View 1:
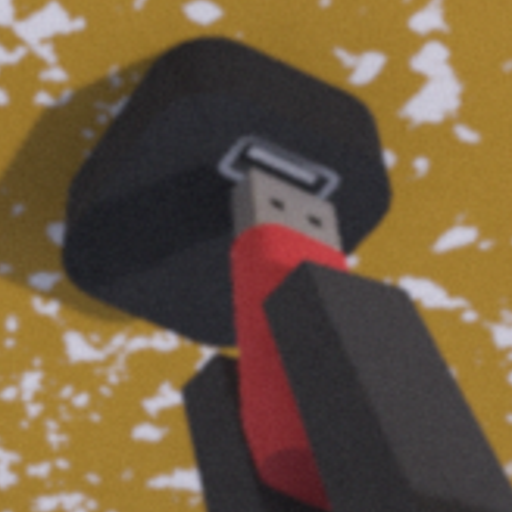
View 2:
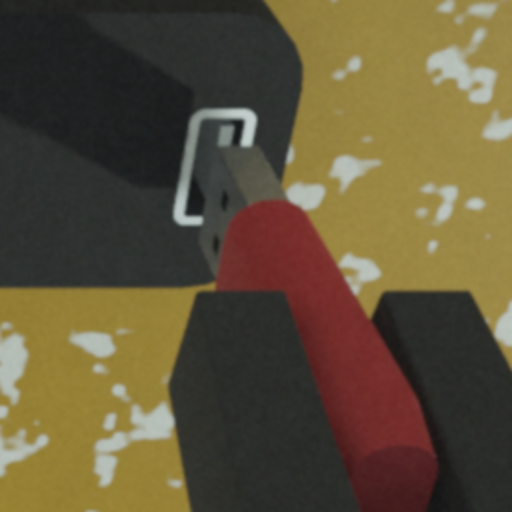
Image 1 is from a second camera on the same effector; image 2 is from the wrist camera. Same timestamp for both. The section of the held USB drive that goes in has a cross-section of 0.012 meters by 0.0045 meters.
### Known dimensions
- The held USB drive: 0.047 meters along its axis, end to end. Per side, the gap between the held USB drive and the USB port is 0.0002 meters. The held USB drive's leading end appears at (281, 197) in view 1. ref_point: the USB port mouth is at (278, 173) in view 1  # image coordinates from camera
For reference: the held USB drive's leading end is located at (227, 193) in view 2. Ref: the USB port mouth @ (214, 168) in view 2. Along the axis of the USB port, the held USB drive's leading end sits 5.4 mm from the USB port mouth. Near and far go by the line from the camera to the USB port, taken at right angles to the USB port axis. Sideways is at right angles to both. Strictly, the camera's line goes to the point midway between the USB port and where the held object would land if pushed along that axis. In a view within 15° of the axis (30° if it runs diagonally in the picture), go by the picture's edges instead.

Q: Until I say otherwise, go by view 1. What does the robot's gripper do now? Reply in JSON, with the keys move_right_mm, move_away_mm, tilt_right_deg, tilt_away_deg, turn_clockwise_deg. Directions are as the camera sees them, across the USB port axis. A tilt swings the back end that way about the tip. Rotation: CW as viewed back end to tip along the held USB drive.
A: {"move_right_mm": 0.0, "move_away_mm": 0.0, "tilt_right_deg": 0, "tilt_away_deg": 0, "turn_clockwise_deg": 0}
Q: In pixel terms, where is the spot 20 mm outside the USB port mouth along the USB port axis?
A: (290, 271)
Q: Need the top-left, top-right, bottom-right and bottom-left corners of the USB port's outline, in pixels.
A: (248, 140), (331, 179), (308, 205), (226, 167)
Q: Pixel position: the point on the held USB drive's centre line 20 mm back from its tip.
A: (294, 301)
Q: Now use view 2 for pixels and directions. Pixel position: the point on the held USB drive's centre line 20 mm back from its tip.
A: (284, 304)
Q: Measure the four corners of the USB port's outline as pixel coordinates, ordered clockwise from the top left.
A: (200, 117), (246, 117), (227, 216), (182, 216)
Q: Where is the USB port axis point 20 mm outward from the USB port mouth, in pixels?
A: (267, 271)
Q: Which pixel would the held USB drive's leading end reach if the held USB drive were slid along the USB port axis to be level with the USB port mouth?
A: (214, 168)
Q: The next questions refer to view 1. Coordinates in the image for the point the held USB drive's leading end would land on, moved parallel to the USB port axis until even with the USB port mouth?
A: (278, 173)
